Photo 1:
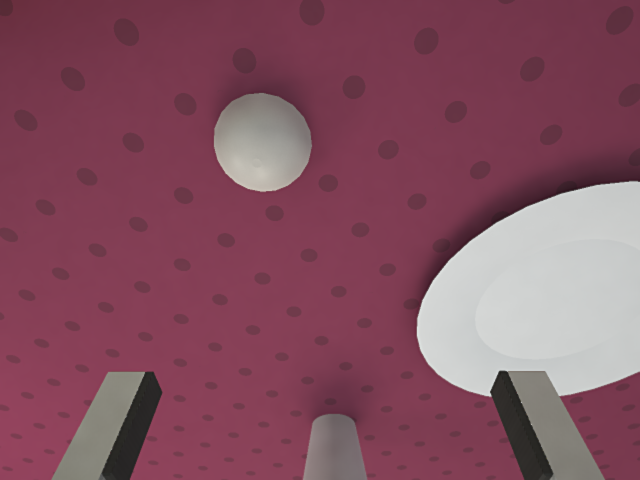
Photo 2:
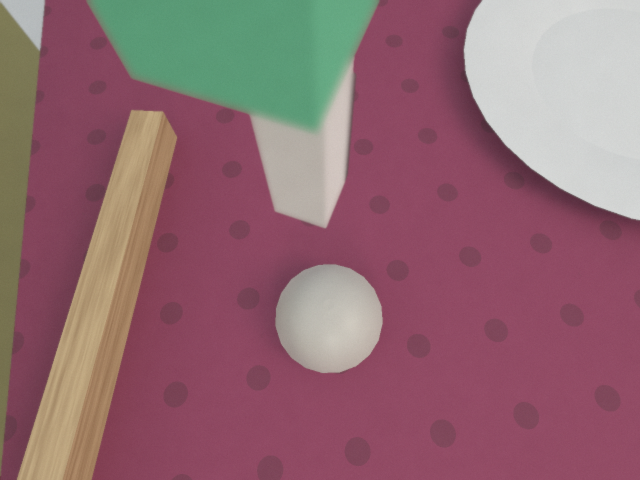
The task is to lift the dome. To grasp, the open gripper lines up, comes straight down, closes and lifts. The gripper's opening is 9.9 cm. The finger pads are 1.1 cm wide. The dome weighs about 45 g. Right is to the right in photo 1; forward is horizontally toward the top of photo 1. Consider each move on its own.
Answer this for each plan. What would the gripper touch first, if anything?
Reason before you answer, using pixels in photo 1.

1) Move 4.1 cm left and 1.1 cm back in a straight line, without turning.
Path of the gripper's tip: (325, 380) to (194, 401)
Height above the table: 18.4 cm to 18.4 cm
Nothing is in the way.
Answer: Nothing

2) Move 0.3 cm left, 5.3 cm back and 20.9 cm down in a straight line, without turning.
Path of the gripper's tip: (325, 380) to (319, 194)
Height above the table: 18.4 cm to -2.5 cm
After 19.0 cm, a finger hits the table at (388, 196).
Answer: The table

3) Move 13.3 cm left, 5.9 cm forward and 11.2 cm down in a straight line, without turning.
Path of the gripper's tip: (325, 380) to (27, 77)
Height above the table: 18.4 cm to 7.1 cm
Nothing is in the way.
Answer: Nothing
